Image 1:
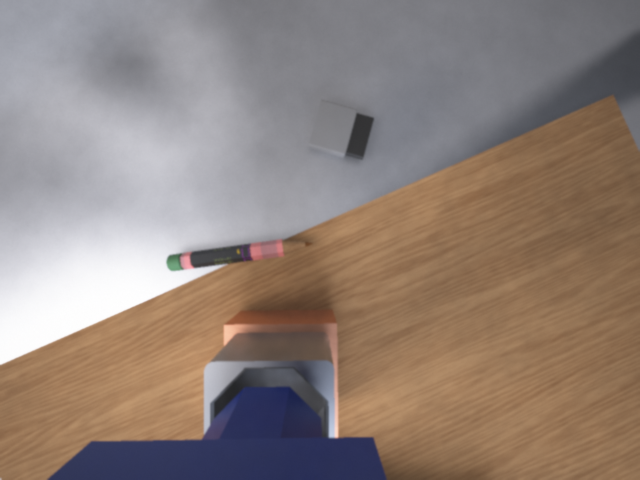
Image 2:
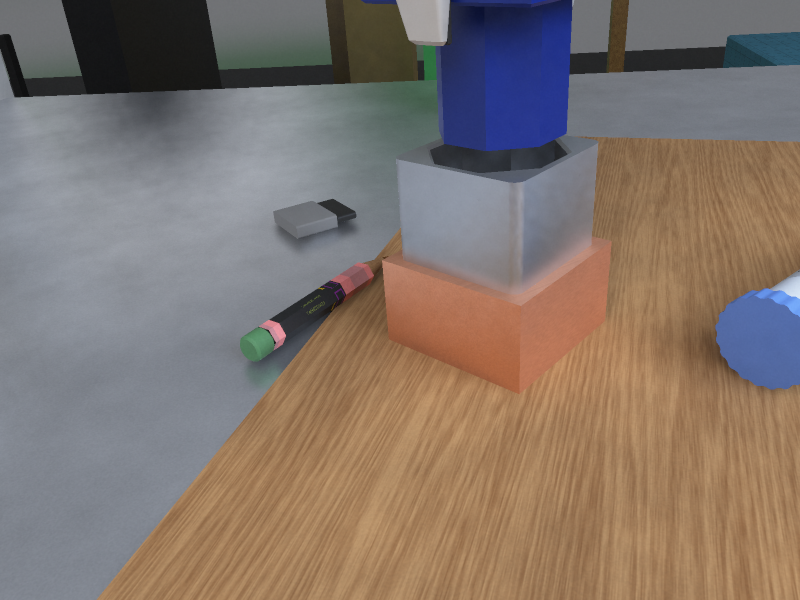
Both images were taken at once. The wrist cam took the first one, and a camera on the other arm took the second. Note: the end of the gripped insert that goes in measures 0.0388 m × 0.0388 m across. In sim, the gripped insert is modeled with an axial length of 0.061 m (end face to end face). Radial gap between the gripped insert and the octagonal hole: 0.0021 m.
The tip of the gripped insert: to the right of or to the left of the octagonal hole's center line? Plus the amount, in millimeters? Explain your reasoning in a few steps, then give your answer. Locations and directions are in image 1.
Tip at (267, 441), octagonal hole at (269, 426)
Gap along the axis ≈ 6.0 mm
Pushed straight in, it lands at (270, 430)
Its miss has a component of 1.2 px to the right
Scale that way ≈ 2.63 px/mm
Offset = 1.2 / 2.63 = 0.5 mm
Final answer: 0.5 mm right

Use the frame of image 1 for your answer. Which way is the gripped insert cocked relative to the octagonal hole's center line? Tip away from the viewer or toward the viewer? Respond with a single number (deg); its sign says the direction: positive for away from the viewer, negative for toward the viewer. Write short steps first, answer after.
If it were straight, the gripped insert would be seen about 35° from end-on
It's seen about 35° from end-on
Its back end leans 35 - 35 = 0°
Final answer: 0

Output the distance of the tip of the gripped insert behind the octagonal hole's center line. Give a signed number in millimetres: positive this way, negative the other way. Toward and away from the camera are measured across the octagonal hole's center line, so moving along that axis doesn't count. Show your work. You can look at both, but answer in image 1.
Image 1: tip at (267, 441), octagonal hole at (269, 426)
Image 2: tip at (500, 132), octagonal hole at (497, 149)
Let g be the gap along the axis, d the offset away from image 1's camera, and s the offset to the right in image 1
s ≈ 0.5 mm
In image 1 it looks 4.4 mm out along the axis: 0.54 g + 0.84 d = 4.4
In image 2 it looks 5.5 mm out along the axis: 0.96 g - 0.22 d + 0.19 s = 5.5
Solving: g = 6.0 mm, d = 1.4 mm
Final answer: 1.4

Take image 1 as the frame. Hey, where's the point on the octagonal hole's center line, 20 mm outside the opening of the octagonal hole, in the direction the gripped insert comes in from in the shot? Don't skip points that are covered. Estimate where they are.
(259, 468)

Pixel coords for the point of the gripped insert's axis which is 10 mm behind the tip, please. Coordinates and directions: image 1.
(262, 462)

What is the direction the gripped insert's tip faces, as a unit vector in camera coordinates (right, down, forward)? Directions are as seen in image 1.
[-0.01, 0.02, 1.00]

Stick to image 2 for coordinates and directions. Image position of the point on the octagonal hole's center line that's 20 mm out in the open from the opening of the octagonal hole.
(497, 87)

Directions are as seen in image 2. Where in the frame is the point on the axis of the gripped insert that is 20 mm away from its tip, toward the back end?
(500, 68)

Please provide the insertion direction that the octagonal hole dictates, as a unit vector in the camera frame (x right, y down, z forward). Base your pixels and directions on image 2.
[0.07, 0.88, 0.48]

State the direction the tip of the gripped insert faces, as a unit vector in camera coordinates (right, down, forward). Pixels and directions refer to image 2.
[0.07, 0.88, 0.48]

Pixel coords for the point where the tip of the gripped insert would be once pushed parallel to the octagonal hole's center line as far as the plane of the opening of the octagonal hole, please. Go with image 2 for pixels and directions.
(500, 150)
